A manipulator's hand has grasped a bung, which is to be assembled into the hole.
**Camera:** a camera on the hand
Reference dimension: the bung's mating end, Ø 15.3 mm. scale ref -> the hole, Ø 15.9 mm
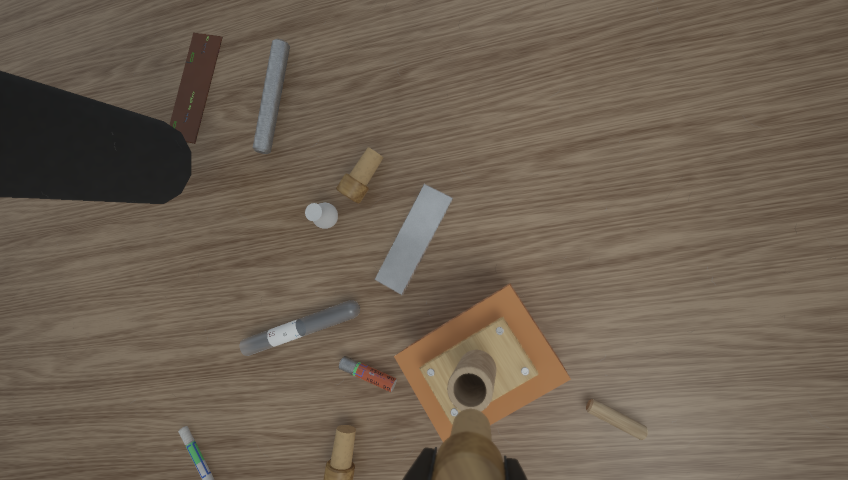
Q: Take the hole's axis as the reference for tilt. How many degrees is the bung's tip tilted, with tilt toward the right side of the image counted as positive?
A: -5°
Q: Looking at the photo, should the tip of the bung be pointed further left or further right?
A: It should be pointed further right.
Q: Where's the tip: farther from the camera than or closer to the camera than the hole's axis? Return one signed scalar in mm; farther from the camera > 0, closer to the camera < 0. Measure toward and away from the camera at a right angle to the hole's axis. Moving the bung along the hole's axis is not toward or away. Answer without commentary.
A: +1
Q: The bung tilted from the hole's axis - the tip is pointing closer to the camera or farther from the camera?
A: Closer
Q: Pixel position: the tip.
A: (471, 427)
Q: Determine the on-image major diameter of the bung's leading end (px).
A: 39 px
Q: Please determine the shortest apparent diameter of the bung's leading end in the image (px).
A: 36 px
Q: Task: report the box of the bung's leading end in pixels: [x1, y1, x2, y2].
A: [452, 408, 490, 446]
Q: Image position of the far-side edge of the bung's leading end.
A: (466, 445)
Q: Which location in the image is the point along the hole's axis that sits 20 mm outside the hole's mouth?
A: (465, 402)
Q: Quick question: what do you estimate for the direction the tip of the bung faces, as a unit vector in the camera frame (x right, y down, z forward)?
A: [0.14, 0.00, 0.99]
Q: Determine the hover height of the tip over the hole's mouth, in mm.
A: 42 mm
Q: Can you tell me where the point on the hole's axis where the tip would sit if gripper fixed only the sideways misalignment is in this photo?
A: (458, 420)
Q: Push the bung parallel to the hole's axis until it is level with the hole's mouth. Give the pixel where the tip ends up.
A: (479, 395)
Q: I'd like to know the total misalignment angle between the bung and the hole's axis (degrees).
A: 6°
